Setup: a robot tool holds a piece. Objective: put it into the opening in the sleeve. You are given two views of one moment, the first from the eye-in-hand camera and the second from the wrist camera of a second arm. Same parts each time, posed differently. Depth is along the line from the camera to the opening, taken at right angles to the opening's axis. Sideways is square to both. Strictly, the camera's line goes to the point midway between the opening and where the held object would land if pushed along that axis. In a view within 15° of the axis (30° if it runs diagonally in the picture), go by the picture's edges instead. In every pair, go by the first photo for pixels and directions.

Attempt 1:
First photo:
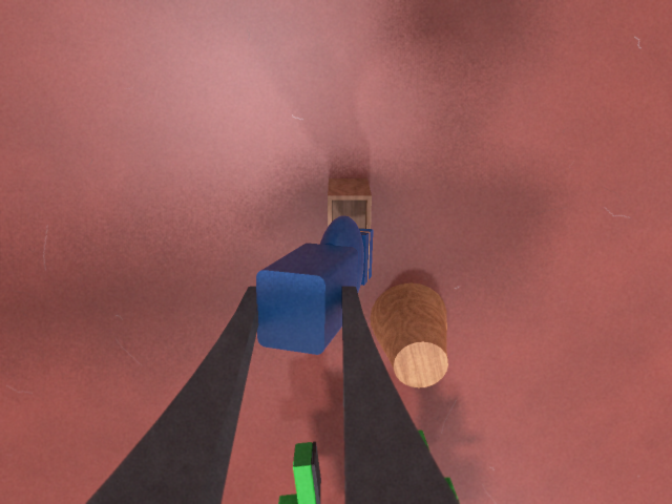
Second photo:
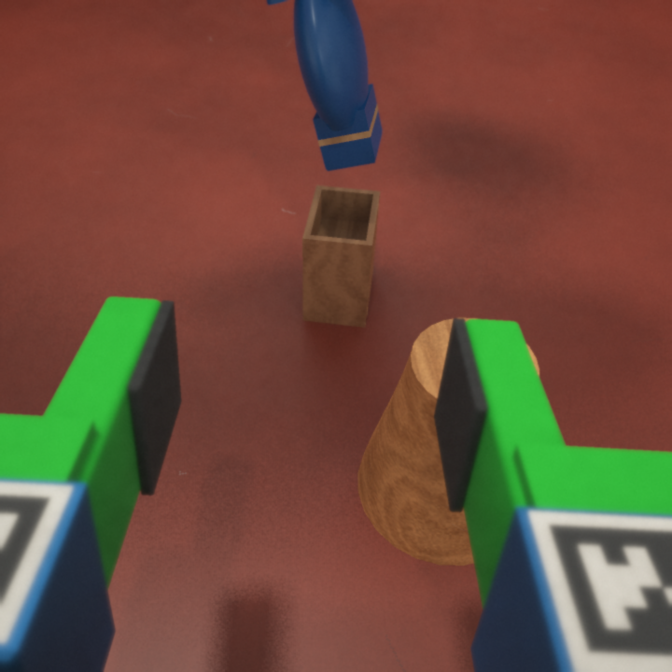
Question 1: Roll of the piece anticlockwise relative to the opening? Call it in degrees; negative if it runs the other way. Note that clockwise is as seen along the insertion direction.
0
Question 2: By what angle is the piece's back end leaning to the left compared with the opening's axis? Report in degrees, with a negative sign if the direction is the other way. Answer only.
16
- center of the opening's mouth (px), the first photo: x=349, y=224

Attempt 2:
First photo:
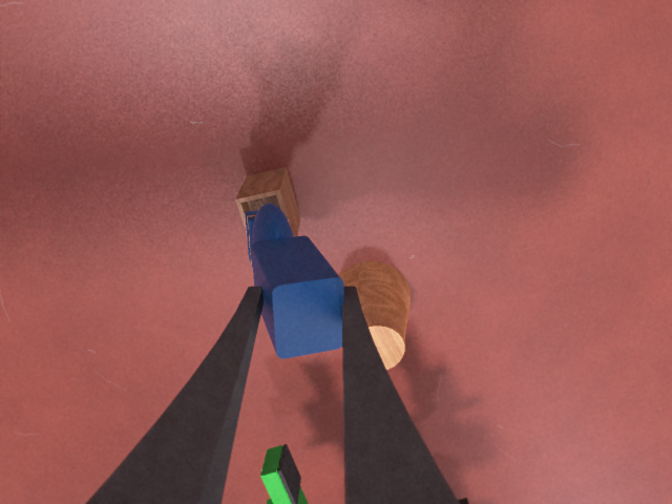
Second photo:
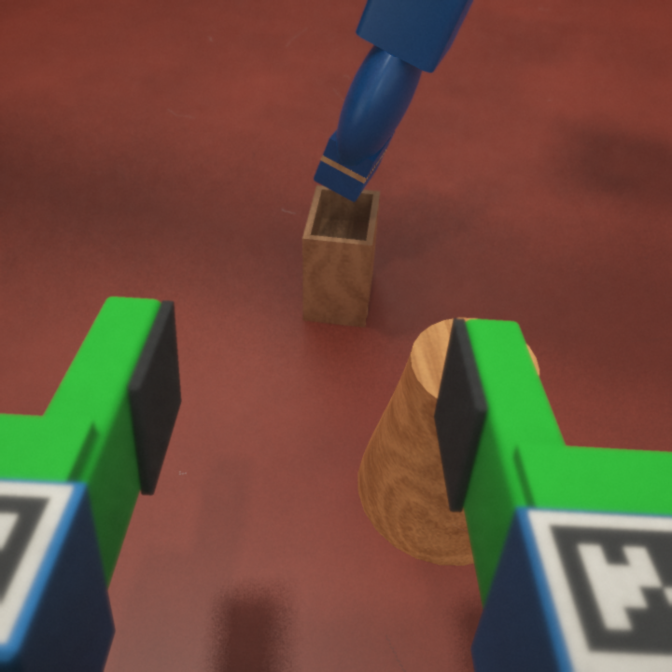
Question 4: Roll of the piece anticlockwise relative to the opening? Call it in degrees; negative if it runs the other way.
-13
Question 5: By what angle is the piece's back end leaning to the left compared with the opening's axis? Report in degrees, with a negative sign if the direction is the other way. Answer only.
-15
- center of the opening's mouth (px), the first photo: x=266, y=223

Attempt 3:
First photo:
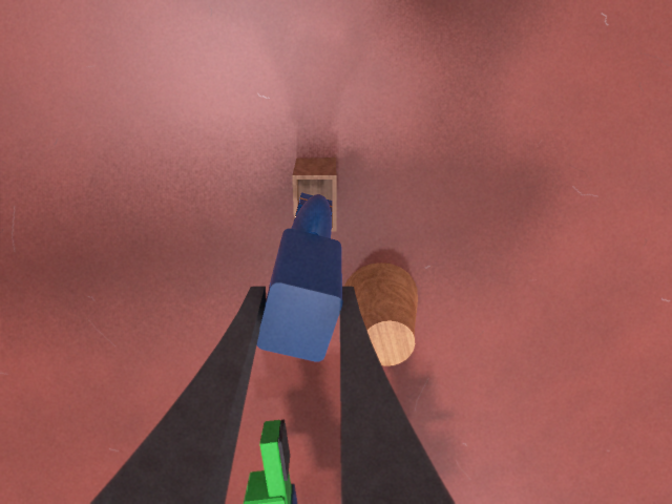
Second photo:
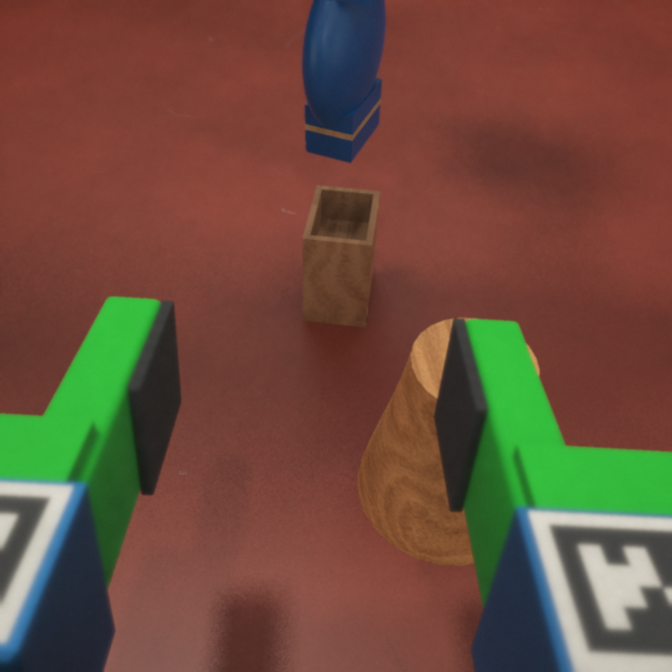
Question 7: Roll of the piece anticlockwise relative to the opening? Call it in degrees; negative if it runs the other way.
-16
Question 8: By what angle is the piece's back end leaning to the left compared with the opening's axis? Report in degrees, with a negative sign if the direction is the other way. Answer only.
0
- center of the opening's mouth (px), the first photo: x=314, y=204

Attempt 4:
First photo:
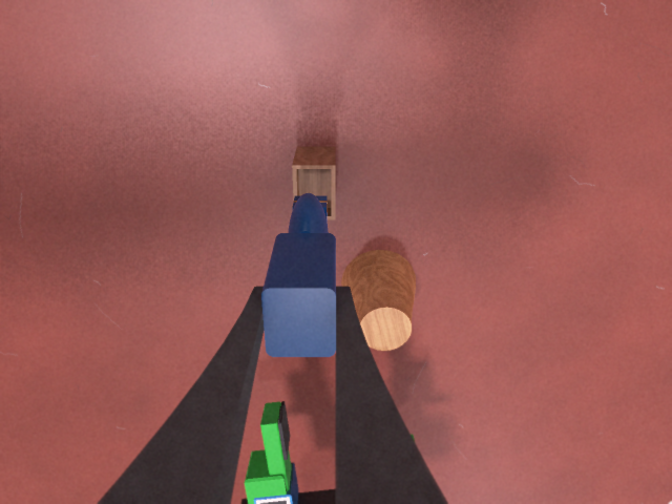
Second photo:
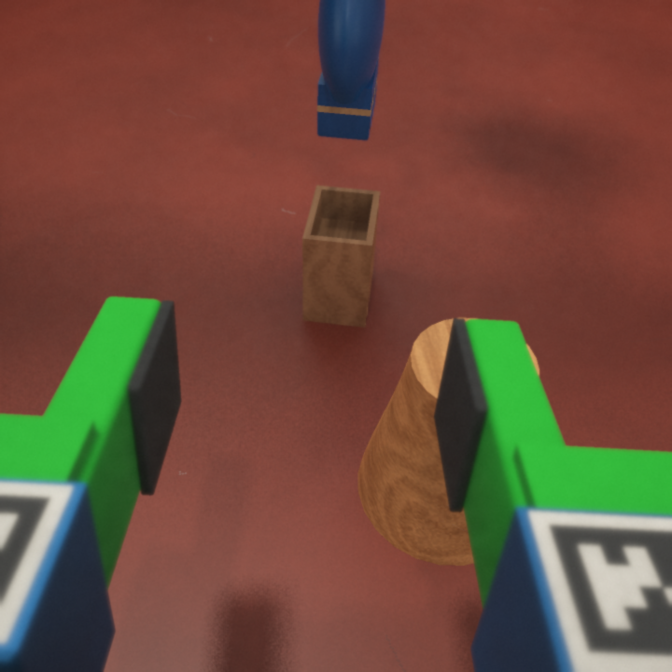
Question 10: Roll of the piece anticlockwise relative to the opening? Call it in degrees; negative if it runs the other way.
0
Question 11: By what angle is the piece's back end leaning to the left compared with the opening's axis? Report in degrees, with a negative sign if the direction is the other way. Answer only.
0
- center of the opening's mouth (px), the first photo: x=314, y=193

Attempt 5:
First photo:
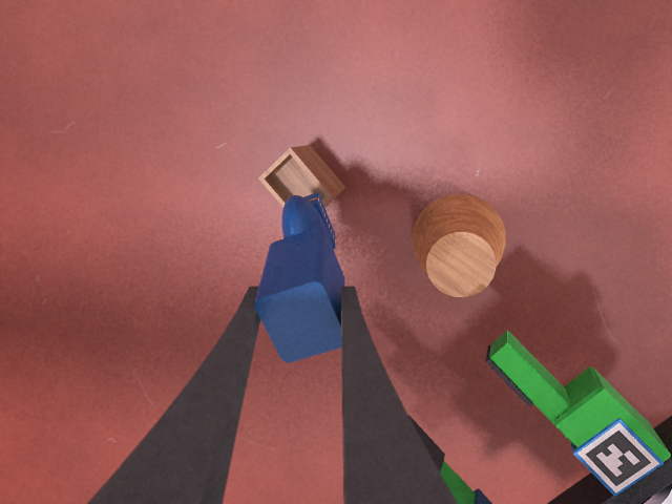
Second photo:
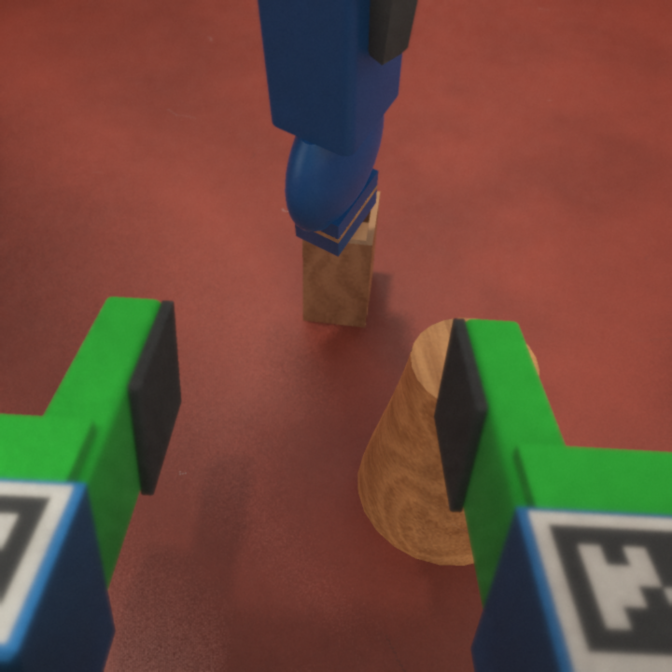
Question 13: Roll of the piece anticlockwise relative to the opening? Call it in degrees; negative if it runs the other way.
-23
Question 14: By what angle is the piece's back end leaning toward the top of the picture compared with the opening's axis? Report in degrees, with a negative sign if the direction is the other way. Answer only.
-16
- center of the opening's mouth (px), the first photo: x=294, y=187
